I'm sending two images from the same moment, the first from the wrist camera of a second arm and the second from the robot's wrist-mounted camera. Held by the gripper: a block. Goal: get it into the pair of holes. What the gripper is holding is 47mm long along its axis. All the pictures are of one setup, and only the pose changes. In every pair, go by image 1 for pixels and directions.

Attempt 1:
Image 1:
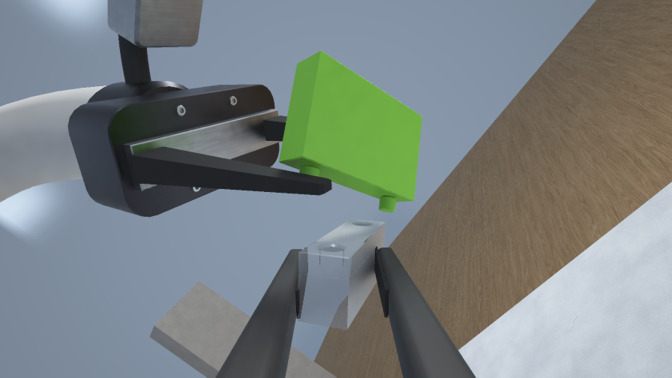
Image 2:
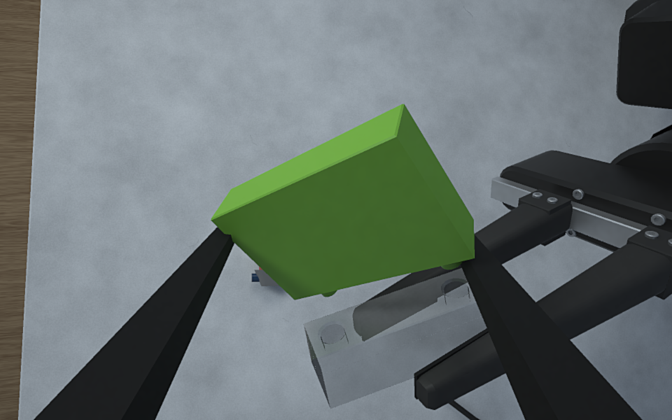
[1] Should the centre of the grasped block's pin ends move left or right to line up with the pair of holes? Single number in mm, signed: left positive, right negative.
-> 0
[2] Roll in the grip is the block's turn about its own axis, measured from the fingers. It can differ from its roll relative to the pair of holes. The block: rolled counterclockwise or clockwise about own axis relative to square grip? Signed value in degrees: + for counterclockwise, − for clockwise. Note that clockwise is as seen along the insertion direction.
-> -15
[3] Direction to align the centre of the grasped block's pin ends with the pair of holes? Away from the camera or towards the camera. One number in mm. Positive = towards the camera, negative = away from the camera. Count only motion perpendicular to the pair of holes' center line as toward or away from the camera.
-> 0
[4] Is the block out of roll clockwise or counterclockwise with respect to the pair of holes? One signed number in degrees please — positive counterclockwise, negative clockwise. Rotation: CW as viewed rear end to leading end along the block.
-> -31
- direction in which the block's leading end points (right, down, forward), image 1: [-0.14, 0.96, -0.23]

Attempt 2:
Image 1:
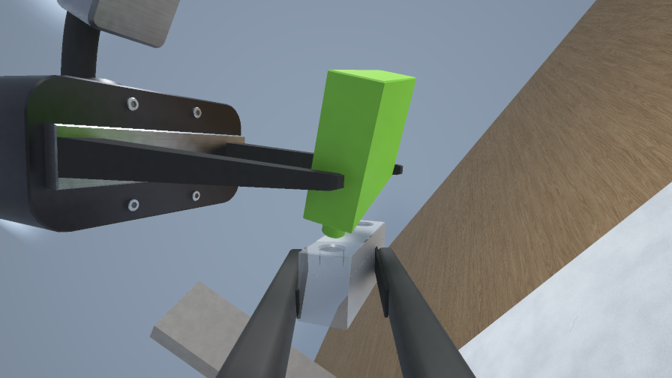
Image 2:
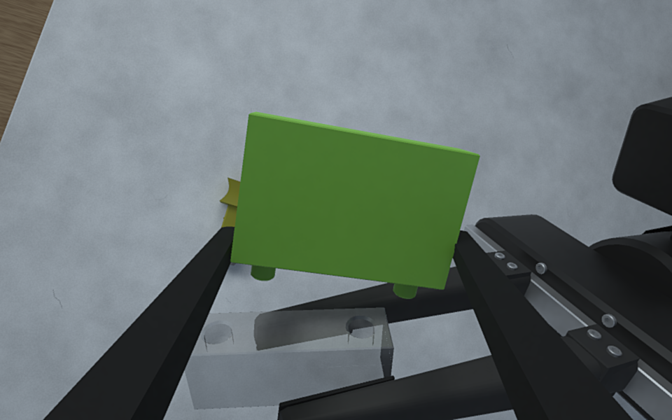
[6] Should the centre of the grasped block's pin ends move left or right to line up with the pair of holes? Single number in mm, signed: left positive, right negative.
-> 1
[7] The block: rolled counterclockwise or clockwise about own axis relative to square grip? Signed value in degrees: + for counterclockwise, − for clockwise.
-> 7
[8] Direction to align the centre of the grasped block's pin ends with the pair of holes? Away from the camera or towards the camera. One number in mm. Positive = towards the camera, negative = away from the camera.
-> -15
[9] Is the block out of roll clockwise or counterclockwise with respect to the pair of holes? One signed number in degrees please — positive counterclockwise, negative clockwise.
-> 1
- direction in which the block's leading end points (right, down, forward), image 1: [-0.18, 0.92, 0.35]

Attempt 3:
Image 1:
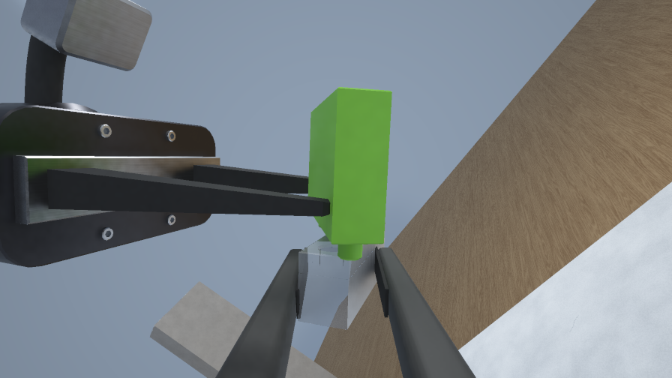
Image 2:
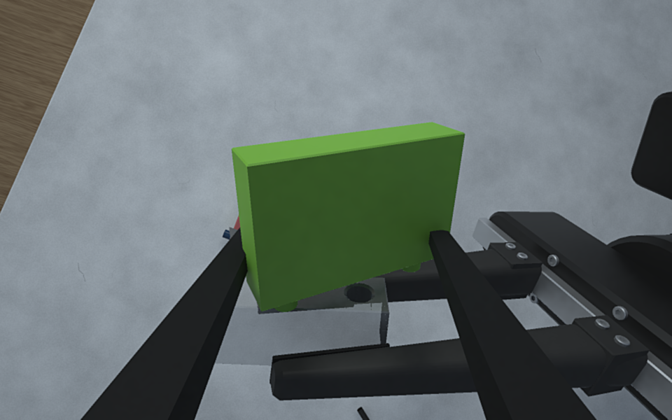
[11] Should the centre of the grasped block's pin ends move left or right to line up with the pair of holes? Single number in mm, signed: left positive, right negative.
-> -5
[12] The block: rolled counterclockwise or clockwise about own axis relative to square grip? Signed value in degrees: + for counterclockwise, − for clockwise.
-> 28
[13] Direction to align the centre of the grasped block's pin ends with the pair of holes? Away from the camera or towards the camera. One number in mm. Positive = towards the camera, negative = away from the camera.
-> -19
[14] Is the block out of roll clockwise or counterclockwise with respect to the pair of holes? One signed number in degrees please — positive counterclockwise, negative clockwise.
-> 28
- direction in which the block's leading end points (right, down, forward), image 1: [-0.04, 0.99, 0.10]

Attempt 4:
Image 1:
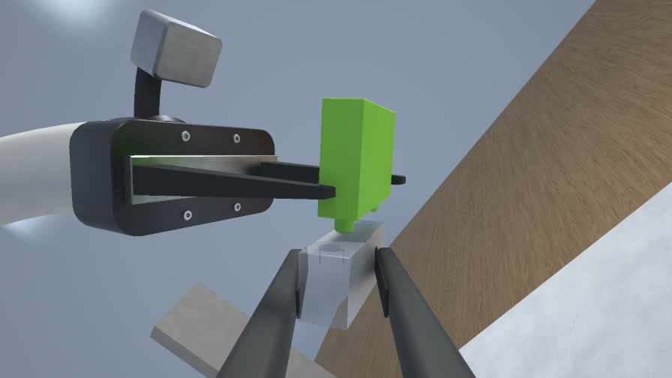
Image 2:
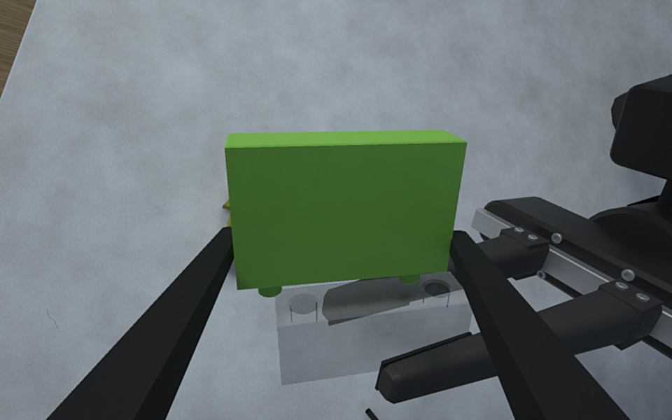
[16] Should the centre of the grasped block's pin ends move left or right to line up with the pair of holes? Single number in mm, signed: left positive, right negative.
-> 4
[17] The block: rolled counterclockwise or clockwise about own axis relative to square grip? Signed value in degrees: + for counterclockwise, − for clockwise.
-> 12
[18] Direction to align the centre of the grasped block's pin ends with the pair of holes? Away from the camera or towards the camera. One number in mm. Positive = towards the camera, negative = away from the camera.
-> 9
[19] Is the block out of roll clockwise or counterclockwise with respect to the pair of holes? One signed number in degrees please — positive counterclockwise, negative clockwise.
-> 0
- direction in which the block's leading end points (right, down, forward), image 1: [-0.05, 0.99, 0.14]
